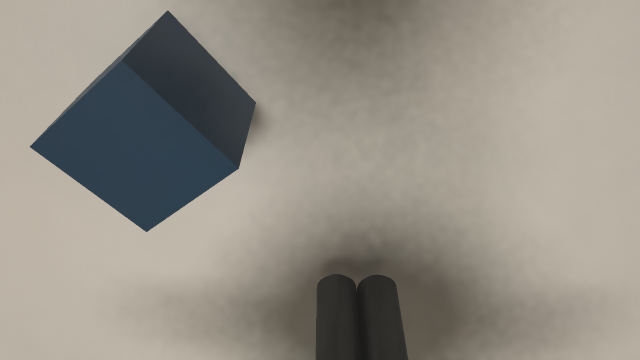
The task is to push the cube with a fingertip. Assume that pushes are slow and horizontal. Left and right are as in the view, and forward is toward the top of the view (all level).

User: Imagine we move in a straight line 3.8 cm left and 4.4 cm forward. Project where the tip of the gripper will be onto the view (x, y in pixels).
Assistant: [177, 145]

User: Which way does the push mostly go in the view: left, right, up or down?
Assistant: left

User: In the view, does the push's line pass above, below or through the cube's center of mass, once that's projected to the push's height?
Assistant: Below it

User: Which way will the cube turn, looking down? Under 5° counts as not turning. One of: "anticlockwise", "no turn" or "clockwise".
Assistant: clockwise

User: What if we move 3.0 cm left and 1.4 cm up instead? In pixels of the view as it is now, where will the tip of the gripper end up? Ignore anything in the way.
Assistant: [233, 333]
